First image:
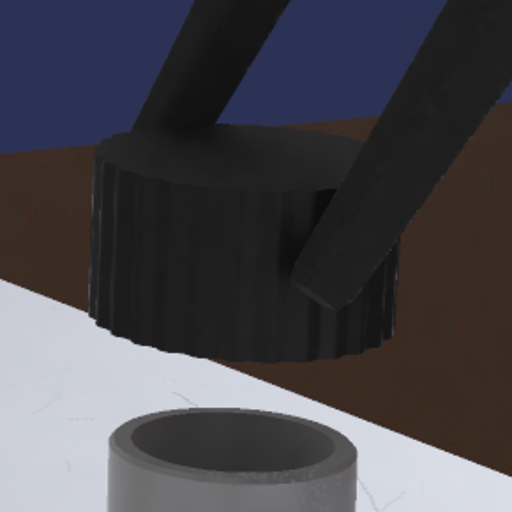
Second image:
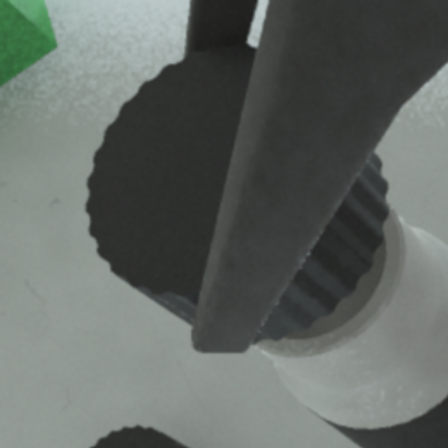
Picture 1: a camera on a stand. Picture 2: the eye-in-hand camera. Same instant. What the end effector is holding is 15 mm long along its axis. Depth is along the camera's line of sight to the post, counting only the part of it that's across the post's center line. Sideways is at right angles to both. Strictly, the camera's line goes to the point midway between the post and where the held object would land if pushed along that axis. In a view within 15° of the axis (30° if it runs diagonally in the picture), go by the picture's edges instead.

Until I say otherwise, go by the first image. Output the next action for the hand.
It's lined up and straight, so guide it straight on.
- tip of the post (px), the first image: (232, 441)
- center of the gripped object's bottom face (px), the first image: (239, 317)
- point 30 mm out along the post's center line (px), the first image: (242, 126)
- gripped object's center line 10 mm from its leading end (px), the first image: (245, 213)
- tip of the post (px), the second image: (309, 264)
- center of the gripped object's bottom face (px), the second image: (266, 224)
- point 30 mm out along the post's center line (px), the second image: (186, 148)
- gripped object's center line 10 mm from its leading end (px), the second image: (225, 188)
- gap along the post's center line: 12.0 mm
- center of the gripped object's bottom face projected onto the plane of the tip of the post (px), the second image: (310, 266)
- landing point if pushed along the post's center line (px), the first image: (235, 441)

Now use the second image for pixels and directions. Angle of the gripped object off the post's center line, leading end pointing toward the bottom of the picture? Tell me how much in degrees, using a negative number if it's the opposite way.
-1
